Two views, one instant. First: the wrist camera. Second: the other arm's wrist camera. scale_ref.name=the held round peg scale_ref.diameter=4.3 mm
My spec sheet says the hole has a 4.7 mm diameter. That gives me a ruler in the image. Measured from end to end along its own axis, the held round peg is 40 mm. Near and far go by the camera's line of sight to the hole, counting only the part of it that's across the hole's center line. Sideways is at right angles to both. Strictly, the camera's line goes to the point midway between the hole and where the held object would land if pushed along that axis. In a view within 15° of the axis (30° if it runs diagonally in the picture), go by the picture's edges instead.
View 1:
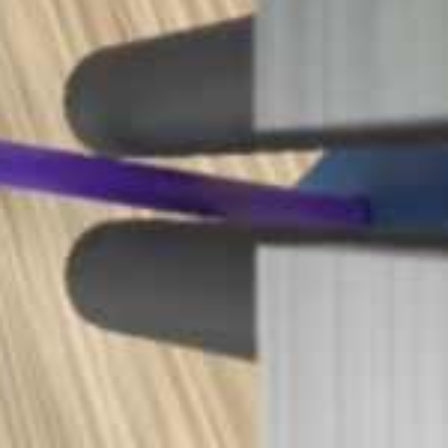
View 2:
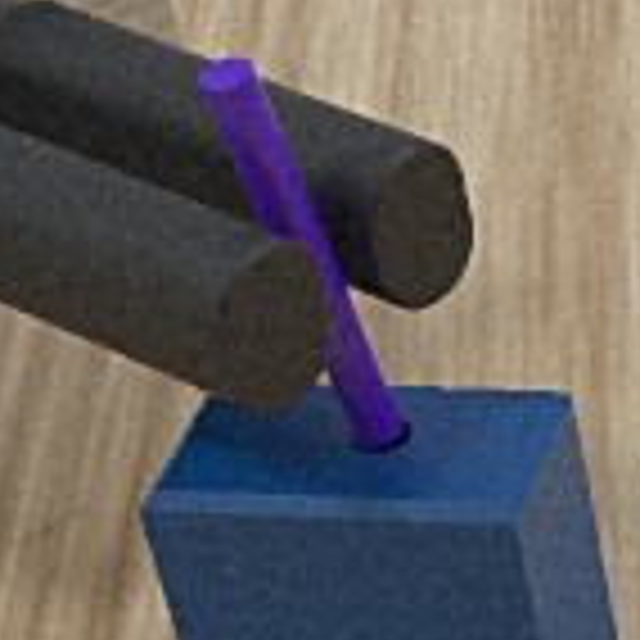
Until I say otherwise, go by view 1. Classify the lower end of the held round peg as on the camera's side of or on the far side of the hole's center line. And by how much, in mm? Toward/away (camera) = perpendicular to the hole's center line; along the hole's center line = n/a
0.0 mm

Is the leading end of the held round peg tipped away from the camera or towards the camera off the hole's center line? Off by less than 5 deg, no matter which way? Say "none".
none
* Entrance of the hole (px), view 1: [356, 219]
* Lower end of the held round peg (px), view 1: [352, 219]
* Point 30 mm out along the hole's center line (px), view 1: [68, 222]
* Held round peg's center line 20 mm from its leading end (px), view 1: [165, 189]
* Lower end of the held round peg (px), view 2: [379, 430]
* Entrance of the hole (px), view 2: [380, 434]
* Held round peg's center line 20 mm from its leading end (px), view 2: [307, 262]
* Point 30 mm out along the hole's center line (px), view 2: [311, 148]
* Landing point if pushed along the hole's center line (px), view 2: [380, 434]
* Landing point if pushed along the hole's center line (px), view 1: [356, 219]

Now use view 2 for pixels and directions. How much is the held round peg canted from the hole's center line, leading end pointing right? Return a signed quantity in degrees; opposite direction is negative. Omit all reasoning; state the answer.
7.2
